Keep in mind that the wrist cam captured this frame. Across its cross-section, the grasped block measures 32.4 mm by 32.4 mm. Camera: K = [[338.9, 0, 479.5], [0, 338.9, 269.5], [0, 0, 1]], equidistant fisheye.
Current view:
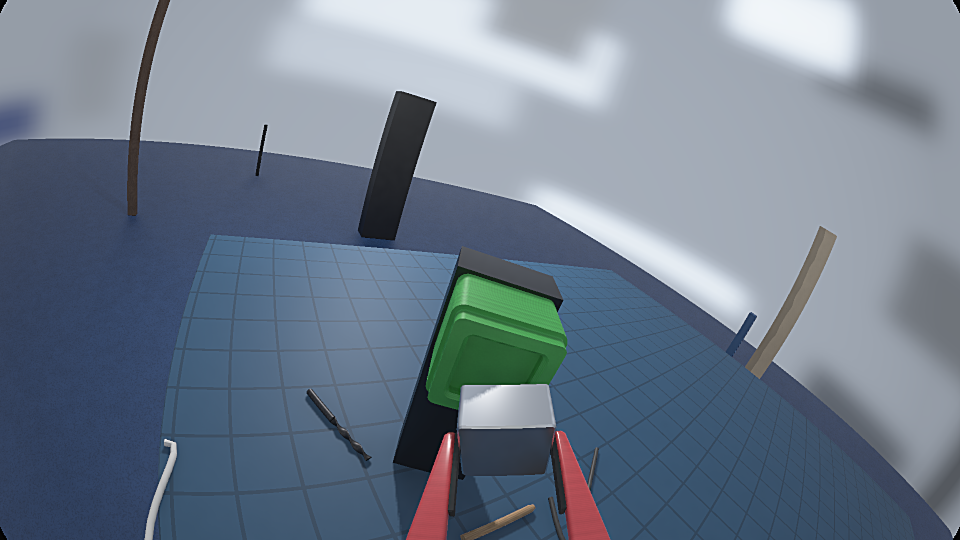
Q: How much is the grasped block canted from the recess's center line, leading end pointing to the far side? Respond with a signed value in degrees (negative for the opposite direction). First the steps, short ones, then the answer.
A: If it were straight, the grasped block would be seen about 46° from end-on
It's seen about 49° from end-on
Its rear end leans 49 - 46 = 3° to the far side, so its leading end points to the near side
Final answer: -3

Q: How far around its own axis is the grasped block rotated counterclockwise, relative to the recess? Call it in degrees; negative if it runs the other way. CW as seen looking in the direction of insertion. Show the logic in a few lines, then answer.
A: Across its leading end, its midline runs from (464, 412) to (543, 411)
Matched to the recess, that would run from (466, 403) to (539, 419)
So it's rolled about 20° counterclockwise
Final answer: 20

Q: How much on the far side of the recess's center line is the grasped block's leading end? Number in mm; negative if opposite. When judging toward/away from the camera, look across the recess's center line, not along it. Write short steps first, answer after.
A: Leading end at (504, 412), recess at (494, 378)
Gap along the axis ≈ 18.4 mm
Pushed straight in, it lands at (502, 382)
Its miss has a component of 4.7 px to the far side
Scale that way ≈ 1.72 px/mm
Offset = 4.7 / 1.72 = 2.7 mm
Final answer: 2.7

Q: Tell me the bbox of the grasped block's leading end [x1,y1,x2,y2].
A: [462, 383, 547, 435]

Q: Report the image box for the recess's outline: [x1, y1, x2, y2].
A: [446, 337, 545, 411]

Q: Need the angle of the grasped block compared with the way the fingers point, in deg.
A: 0°

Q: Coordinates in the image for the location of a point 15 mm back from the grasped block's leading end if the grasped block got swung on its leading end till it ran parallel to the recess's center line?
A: (505, 441)
